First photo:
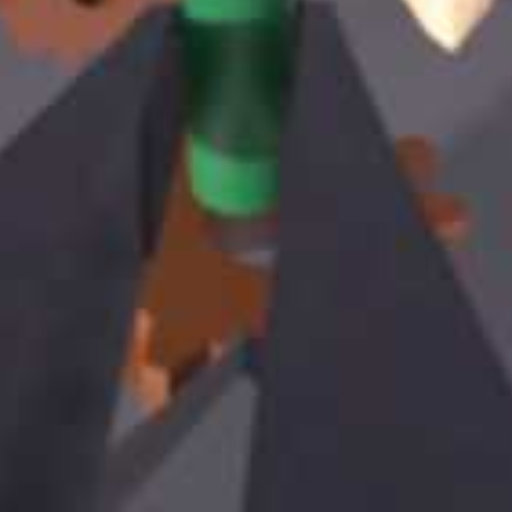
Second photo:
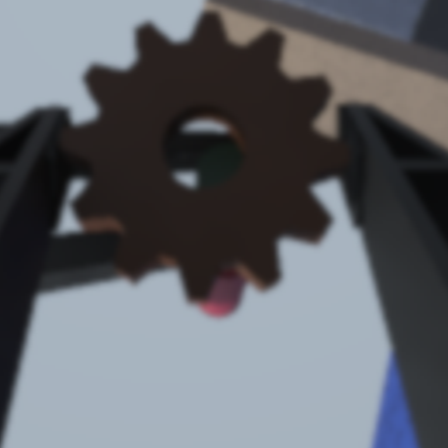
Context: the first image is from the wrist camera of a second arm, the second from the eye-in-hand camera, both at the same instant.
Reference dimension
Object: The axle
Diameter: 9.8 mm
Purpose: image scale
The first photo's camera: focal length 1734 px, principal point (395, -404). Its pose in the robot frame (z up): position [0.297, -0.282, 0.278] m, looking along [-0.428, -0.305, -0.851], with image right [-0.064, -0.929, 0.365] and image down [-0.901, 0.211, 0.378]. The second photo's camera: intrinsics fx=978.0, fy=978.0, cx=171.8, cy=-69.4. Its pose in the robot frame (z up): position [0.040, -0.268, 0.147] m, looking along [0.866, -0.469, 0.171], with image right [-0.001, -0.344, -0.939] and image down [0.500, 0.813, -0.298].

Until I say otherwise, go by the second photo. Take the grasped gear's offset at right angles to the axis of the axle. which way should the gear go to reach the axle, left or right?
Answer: right

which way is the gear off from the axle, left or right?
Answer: left

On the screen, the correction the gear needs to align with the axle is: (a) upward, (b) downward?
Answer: (b) downward
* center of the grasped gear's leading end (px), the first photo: (263, 220)
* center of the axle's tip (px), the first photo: (243, 176)
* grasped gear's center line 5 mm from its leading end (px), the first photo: (264, 260)
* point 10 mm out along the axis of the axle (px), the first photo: (245, 256)
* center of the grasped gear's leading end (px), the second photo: (204, 160)
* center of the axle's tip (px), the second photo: (229, 177)
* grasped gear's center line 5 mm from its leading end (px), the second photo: (203, 152)
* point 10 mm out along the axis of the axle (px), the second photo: (230, 162)
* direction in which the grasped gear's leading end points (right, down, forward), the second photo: [0.03, 0.43, 0.90]
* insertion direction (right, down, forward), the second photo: [0.03, 0.43, 0.90]
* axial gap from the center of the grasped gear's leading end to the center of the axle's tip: 2 mm
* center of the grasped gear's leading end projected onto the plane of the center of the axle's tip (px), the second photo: (204, 163)
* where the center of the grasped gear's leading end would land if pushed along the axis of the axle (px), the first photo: (262, 203)
